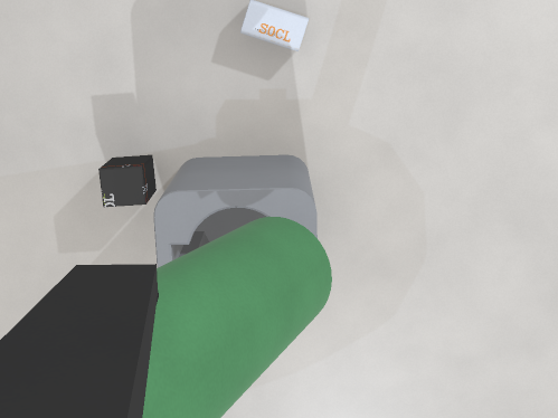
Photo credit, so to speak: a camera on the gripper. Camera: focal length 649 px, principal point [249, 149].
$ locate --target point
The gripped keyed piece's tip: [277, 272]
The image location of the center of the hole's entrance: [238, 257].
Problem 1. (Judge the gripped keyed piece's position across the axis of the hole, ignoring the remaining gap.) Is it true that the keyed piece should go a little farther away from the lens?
Yes

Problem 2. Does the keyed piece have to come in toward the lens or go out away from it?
out

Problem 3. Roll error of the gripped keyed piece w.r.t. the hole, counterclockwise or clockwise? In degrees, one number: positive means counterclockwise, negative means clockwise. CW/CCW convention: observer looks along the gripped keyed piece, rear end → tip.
-2

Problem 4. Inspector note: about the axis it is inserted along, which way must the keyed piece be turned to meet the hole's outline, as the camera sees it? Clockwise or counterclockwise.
counterclockwise

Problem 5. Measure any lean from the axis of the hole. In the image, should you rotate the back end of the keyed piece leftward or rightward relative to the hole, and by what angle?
Rightward, 22°

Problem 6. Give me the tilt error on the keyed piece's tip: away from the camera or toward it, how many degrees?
Away from the camera, 3°

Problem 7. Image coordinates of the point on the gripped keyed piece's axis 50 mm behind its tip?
[212, 320]

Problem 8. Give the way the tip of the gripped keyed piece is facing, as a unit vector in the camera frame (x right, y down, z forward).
[0.41, -0.10, 0.91]

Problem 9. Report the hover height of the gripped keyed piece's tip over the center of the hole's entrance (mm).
29.0 mm

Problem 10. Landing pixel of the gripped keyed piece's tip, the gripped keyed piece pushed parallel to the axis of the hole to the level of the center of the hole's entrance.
[277, 244]

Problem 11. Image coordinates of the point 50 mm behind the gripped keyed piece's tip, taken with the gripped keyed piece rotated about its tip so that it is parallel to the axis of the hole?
[277, 340]
